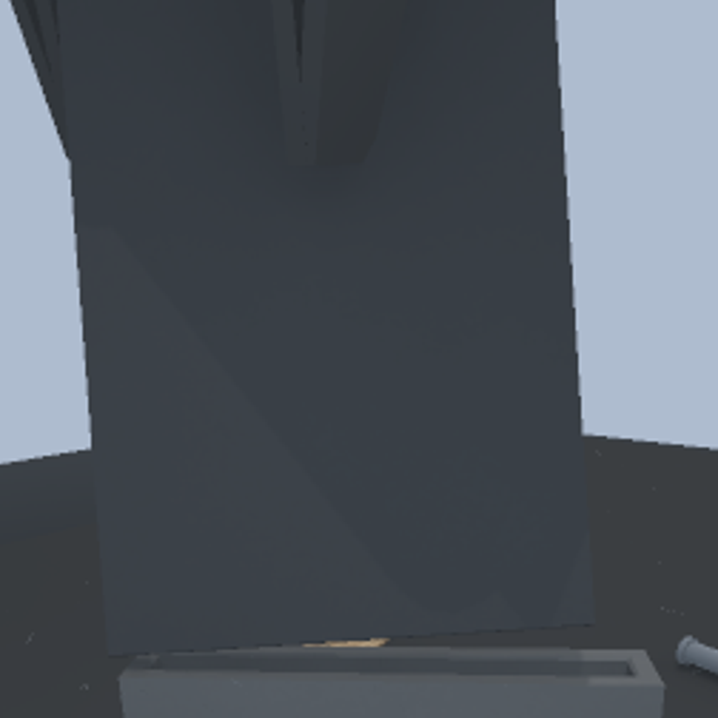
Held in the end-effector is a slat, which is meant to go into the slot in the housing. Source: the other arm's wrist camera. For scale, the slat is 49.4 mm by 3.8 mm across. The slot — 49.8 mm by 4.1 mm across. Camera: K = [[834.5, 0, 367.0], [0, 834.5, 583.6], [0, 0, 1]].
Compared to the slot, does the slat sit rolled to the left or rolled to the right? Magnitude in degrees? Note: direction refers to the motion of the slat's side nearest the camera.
2 deg right
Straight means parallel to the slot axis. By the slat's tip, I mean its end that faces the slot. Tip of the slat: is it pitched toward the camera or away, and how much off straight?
Toward, 18°
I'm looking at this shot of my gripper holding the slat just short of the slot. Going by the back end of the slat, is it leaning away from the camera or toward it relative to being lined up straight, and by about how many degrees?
Away from the camera, 18°
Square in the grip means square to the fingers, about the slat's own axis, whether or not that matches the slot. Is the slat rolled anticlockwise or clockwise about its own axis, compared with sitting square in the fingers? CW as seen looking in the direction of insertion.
anticlockwise
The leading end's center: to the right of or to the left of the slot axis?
left
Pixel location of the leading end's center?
(348, 640)
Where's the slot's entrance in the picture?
(386, 663)
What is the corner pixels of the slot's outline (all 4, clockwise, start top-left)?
(159, 652), (627, 658), (636, 675), (146, 668)
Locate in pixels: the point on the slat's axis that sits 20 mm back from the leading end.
(334, 446)
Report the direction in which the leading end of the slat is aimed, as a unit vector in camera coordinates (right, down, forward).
[0.07, 1.00, 0.02]
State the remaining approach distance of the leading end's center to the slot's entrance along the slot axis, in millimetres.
2.6 mm
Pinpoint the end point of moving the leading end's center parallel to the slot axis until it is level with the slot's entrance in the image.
(349, 663)
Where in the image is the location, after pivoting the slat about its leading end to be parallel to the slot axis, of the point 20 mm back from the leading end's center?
(342, 446)
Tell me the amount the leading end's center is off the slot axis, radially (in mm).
3.9
